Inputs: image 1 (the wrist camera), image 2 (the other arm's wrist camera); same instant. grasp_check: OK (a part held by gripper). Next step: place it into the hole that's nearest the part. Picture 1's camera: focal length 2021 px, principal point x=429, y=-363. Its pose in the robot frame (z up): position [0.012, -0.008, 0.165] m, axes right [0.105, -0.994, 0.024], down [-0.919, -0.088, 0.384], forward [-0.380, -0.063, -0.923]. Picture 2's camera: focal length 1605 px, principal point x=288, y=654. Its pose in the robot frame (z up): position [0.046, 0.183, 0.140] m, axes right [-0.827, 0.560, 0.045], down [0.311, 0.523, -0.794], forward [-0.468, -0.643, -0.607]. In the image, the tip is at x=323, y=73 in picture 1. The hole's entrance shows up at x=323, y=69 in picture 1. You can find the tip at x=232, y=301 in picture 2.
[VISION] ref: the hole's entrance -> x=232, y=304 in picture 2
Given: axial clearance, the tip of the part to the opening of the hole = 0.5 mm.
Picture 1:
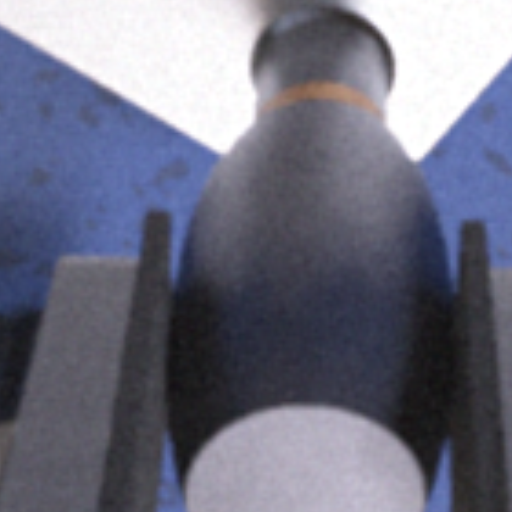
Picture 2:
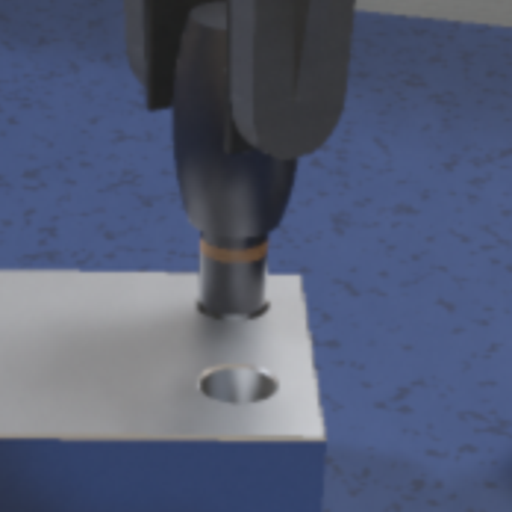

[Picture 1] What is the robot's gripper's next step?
It's lined up and straight, so push it straight in.
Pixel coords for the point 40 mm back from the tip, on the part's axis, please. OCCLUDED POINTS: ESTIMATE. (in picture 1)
x=306, y=459
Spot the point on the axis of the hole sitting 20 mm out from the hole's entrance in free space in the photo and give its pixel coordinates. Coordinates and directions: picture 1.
x=316, y=236
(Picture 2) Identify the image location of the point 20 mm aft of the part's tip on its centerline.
x=235, y=176
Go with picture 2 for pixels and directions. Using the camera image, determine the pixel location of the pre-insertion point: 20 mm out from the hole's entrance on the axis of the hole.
x=235, y=179
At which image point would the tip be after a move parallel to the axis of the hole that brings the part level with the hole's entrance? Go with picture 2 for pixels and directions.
x=232, y=304
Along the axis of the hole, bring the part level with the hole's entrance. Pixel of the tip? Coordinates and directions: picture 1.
x=323, y=69
